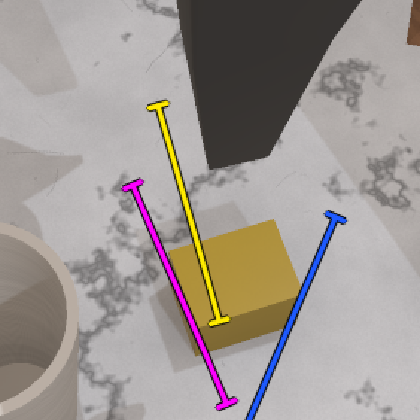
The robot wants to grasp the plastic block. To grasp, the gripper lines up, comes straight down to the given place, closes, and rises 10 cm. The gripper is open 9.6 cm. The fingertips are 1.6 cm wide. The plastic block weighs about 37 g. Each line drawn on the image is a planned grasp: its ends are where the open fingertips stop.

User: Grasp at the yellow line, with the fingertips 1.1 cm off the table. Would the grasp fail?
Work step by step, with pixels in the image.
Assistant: Open fingertips: (158, 105) and (219, 321)
Way in: a finger hits the plastic block at (204, 306).
Answer: Yes.
